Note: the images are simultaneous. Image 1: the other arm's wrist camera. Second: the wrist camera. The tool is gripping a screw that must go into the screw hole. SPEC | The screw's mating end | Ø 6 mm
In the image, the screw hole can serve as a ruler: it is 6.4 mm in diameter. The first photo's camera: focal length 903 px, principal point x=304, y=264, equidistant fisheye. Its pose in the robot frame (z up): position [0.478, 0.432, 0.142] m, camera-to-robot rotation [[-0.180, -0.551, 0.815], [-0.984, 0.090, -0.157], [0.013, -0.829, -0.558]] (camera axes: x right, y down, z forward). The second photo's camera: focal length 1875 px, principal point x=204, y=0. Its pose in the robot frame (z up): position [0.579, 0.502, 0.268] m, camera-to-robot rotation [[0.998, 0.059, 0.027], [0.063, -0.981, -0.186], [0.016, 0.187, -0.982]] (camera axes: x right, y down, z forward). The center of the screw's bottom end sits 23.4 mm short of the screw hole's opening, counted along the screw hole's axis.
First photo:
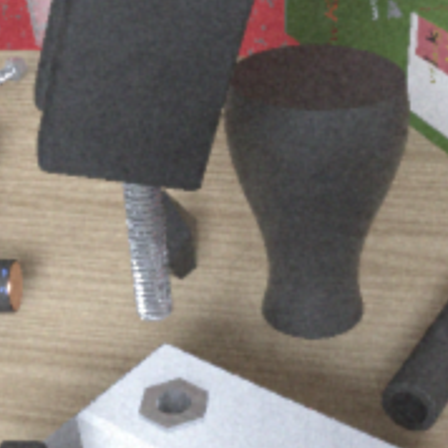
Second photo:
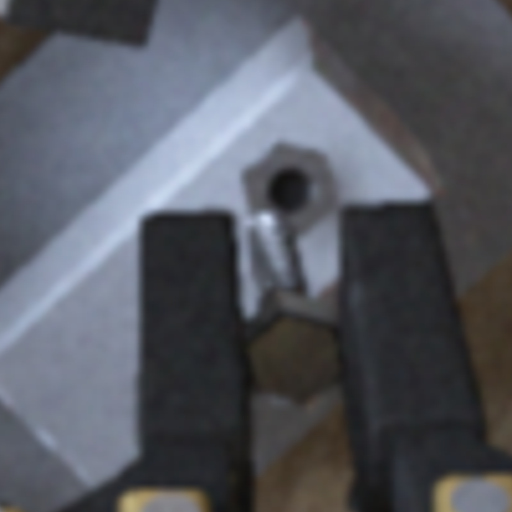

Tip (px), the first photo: x=154, y=311
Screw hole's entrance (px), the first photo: x=173, y=402
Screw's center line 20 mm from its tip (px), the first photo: x=143, y=201
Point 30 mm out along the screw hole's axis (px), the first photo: x=159, y=263
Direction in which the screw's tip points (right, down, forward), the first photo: [-0.01, 0.83, 0.55]
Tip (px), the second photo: x=270, y=233
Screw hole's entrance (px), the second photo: x=289, y=190
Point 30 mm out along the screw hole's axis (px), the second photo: x=305, y=265
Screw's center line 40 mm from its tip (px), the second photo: x=295, y=361
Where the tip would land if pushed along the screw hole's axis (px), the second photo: x=261, y=177
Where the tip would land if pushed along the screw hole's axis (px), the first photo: x=166, y=417

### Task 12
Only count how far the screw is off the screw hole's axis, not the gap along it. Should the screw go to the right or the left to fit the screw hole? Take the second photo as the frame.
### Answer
It should go to the right.

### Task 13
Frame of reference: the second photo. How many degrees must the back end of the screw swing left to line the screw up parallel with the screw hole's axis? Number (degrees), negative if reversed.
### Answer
+1

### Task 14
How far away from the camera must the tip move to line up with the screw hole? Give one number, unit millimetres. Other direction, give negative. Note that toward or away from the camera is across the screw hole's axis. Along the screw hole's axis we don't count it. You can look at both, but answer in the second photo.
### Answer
+2.4
